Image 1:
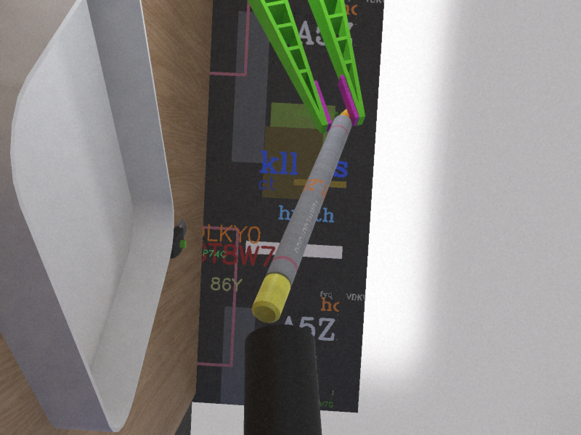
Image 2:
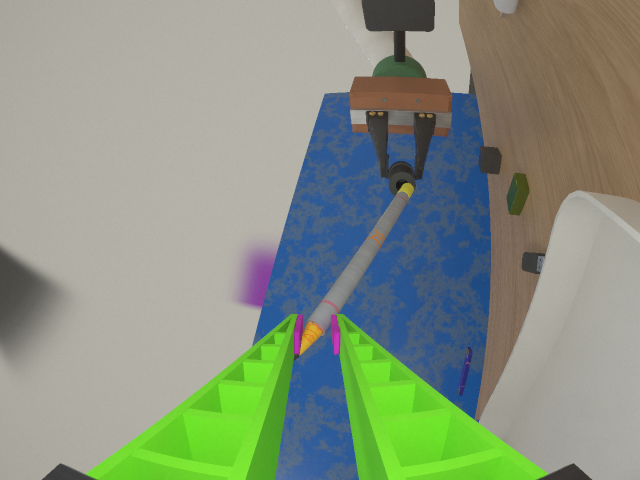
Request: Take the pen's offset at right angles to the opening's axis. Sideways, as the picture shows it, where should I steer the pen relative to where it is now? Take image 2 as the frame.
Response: Further left
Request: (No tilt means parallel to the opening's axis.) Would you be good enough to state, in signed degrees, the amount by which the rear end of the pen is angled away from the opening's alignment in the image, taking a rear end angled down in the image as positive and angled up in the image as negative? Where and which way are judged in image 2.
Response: +13.8°
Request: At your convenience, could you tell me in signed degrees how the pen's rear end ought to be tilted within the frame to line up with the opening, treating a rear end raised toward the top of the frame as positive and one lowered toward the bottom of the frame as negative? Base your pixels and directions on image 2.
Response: +13.8°
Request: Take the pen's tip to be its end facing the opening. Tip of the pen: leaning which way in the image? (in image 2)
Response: Right
